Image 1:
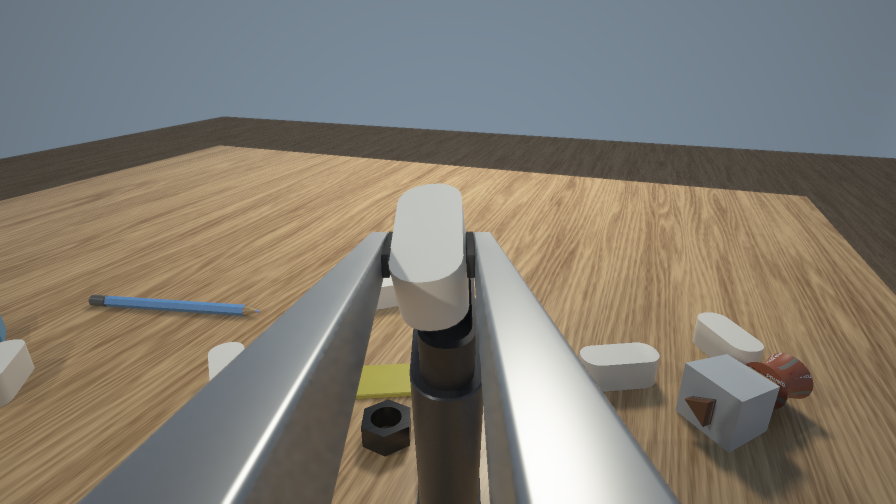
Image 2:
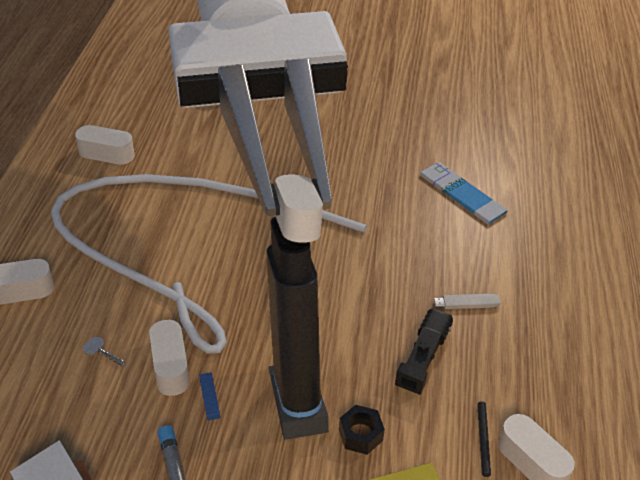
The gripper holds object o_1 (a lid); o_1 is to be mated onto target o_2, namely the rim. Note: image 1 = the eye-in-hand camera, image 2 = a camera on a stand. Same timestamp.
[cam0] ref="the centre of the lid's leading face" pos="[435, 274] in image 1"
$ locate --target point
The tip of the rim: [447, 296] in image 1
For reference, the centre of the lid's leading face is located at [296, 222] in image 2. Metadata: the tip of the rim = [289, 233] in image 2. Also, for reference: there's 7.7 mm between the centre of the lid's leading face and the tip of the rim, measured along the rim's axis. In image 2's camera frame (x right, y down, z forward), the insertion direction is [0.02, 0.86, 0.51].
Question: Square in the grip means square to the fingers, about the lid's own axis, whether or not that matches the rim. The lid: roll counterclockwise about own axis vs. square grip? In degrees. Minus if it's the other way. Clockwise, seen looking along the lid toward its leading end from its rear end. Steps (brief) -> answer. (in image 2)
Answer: Across its leading end, its midline runs from [278, 223] to [314, 222]
Square in the fingers, that would run from [278, 223] to [314, 222]
So it's rolled about 0°
=> 0

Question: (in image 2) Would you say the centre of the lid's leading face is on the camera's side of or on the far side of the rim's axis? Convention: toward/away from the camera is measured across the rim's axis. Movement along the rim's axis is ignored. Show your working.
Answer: Image 2: leading end at [296, 222], rim at [289, 233]
Image 1: leading end at [435, 274], rim at [447, 296]
Let g be the gap along the axis, d the offset away from image 2's camera, and s the offset to the right in image 2
s ≈ 4.1 mm
In image 2 it looks 5.8 mm out along the axis: 0.86 g + 0.5 d = 5.8
In image 1 it looks 7.3 mm out along the axis: 0.74 g - 0.66 d + 0.12 s = 7.3
Solving: g = 7.7 mm, d = -1.7 mm
=> Camera's side

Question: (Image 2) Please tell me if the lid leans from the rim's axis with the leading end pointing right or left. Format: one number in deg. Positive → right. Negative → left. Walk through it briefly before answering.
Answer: Leading end at [296, 222]
10 mm back along its center line: [297, 207]
If it were straight, that would be at [295, 207]
The difference has a component of 1.7 px right
At about 1.73 px/mm, that's 1.7 / 1.73 = 1.0 mm
Its rear end leans asin(1.0 / 10) = 6° that way, so its leading end points left
=> -6

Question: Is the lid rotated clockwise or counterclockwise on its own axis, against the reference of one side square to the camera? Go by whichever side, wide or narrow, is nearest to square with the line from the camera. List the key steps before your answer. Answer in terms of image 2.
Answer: Across its leading end, its midline runs from [278, 223] to [314, 222]
Square to the camera, that would run from [278, 221] to [314, 224]
So it's rolled about 13° counterclockwise
=> Counterclockwise

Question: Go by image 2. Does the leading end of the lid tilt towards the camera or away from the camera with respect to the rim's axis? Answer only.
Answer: Towards

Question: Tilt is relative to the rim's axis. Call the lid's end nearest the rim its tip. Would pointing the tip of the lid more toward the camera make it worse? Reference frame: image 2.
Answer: Yes

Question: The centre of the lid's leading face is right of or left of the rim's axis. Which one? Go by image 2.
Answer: Right

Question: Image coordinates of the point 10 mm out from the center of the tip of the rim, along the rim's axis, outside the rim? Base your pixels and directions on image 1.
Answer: [447, 273]

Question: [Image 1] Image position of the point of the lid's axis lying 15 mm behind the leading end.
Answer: [429, 239]

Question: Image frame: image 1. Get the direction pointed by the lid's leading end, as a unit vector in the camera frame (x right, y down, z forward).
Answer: [0.11, 0.77, 0.62]

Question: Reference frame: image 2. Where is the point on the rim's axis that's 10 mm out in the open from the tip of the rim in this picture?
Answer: [289, 218]

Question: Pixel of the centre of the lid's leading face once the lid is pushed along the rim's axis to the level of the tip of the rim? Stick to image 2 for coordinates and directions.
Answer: [296, 234]

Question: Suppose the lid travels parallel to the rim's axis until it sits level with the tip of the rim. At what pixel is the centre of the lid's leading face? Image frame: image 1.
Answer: [436, 291]
